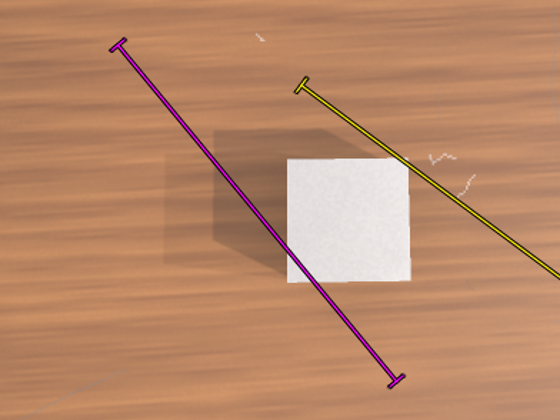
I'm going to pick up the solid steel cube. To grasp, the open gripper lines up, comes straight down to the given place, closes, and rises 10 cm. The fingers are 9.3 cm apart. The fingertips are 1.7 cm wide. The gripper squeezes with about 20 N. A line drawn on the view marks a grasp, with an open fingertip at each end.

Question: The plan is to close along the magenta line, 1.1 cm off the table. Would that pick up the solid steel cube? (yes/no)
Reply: no
